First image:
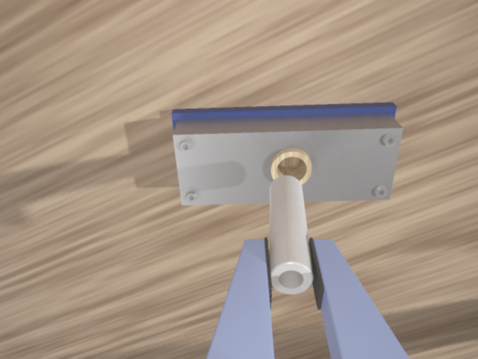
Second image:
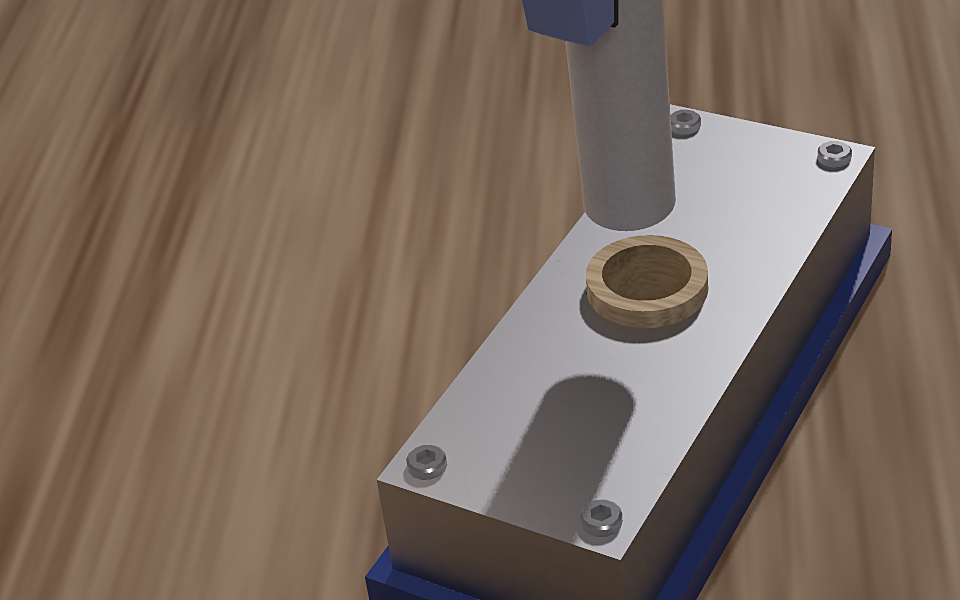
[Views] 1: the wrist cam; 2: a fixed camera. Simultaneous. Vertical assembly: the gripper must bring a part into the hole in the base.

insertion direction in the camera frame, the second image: [0.09, 0.77, 0.63]
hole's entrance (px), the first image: x=291, y=170
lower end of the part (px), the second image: x=629, y=200
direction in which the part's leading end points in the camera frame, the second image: [0.13, 0.73, 0.67]
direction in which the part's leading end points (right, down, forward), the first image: [0.07, -0.51, 0.86]
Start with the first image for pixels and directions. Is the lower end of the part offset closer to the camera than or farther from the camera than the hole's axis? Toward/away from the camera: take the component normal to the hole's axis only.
closer
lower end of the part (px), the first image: x=285, y=189
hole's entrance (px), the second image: x=646, y=272
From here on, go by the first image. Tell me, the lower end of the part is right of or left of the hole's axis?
left
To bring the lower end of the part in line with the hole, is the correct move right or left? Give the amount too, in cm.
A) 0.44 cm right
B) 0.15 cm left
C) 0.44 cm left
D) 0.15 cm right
A
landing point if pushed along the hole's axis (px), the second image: x=633, y=288
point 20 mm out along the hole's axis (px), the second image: x=642, y=171
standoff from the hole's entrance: 1.74 cm
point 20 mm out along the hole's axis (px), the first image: x=296, y=192
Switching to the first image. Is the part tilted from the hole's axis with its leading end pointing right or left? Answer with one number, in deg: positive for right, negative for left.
+4
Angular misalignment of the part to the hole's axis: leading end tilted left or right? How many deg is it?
right, 4°
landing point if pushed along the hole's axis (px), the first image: x=282, y=170
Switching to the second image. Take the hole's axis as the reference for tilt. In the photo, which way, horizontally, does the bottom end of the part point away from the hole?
Right
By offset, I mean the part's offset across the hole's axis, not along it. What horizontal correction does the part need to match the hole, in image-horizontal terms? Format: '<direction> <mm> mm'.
right 2.2 mm
